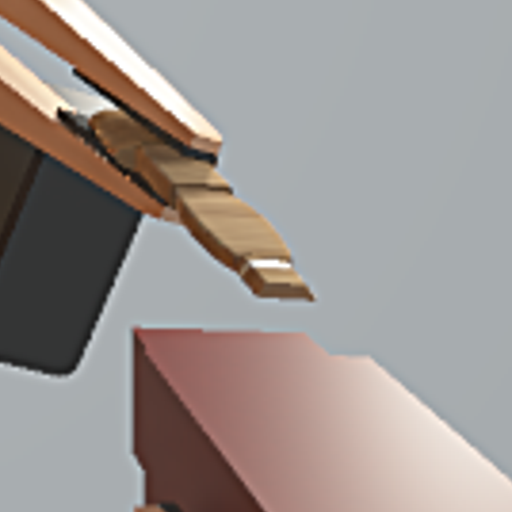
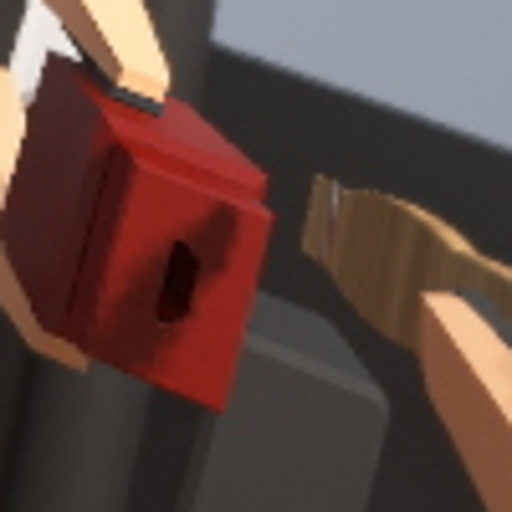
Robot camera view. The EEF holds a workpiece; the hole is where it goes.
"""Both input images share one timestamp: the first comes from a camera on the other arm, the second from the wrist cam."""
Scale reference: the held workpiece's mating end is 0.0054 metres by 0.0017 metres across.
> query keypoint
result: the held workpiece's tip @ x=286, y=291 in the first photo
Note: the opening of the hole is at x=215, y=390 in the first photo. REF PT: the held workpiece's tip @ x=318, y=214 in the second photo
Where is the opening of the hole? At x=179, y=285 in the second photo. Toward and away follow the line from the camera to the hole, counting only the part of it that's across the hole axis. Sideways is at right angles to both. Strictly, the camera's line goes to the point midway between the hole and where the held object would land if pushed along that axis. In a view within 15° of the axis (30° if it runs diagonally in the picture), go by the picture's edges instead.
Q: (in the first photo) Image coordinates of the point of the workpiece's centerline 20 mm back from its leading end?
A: x=207, y=205
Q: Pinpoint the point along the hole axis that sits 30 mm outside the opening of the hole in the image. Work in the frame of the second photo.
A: x=313, y=466
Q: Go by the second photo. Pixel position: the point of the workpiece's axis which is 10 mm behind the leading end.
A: x=380, y=255
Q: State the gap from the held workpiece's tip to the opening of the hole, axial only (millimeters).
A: 8.3
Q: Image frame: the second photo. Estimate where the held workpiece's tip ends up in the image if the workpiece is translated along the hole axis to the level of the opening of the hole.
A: x=281, y=182
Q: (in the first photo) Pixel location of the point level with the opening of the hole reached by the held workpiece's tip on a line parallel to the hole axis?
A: x=333, y=332
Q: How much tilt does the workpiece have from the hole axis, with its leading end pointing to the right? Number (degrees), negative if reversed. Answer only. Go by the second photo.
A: -4
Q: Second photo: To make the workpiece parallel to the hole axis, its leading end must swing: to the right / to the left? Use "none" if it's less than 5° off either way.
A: none
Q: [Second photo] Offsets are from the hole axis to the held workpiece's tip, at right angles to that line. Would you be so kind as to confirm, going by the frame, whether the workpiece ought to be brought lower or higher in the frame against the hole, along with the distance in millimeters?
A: Lower, 7.6 mm
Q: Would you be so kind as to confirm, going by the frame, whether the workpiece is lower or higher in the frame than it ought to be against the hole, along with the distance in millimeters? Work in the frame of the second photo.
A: Higher, 7.6 mm
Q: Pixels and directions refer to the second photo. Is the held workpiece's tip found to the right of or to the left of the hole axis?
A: right
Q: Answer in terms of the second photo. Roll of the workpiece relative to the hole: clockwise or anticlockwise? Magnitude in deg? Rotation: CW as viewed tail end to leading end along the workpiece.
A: 1° anticlockwise
